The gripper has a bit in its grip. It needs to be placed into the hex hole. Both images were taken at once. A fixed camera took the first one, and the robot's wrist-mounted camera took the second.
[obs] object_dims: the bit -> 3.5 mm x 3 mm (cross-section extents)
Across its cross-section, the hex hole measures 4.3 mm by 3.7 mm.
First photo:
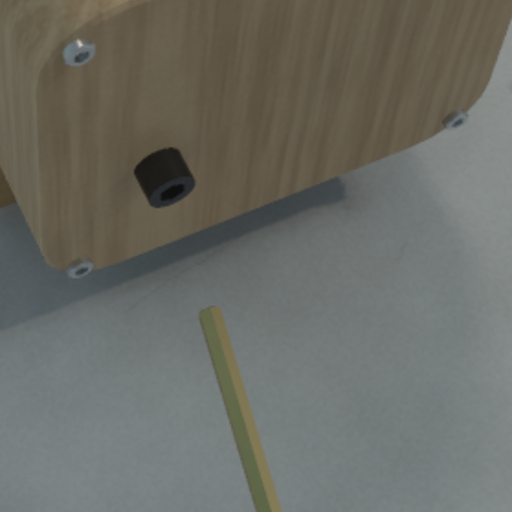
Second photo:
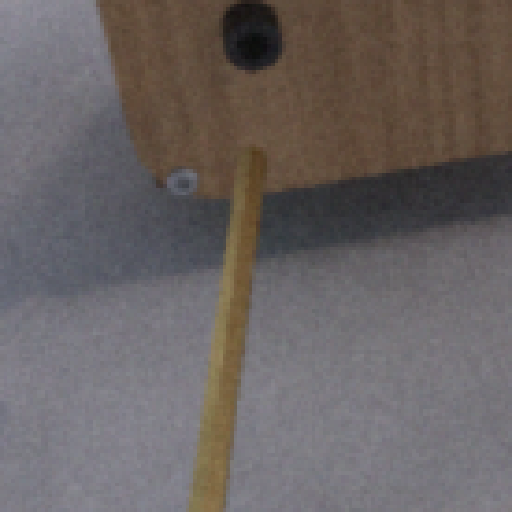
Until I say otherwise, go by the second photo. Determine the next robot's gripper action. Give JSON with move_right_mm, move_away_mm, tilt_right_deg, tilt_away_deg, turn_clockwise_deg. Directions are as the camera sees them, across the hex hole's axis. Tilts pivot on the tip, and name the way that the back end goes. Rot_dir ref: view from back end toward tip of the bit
{"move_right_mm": 2.3, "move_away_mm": -3.7, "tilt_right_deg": 10, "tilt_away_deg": 0, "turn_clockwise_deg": -1}
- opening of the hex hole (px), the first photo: [172, 192]
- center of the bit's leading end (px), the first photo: [209, 311]
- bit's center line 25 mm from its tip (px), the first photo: [259, 479]
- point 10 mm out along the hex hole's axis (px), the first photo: [203, 250]
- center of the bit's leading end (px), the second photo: [253, 156]
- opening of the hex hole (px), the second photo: [253, 46]
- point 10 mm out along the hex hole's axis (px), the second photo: [262, 92]
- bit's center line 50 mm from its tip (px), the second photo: [210, 483]
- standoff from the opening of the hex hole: 17.2 mm
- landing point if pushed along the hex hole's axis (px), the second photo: [239, 74]
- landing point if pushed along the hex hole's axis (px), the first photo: [156, 210]

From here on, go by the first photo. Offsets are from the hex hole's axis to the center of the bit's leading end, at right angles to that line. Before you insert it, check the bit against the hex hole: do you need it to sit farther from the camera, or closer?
Closer

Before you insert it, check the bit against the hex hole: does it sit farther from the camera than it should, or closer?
Farther

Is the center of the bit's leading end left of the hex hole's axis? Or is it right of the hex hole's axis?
left

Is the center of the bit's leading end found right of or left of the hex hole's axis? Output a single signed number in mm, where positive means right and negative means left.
-3.2
